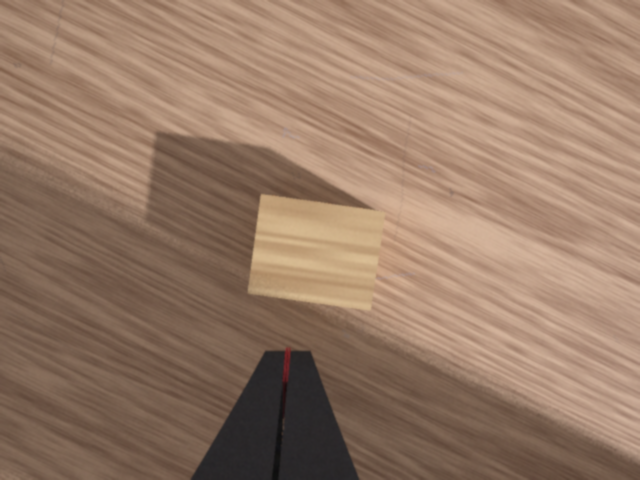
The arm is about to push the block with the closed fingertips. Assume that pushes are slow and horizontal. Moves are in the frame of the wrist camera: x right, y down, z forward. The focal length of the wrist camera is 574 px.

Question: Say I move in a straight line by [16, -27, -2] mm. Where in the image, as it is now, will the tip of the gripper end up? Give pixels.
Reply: [335, 284]

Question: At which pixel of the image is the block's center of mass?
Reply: [316, 248]

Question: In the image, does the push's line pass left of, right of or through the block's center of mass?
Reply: Right of it

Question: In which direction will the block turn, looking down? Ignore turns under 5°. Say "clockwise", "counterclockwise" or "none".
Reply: counterclockwise
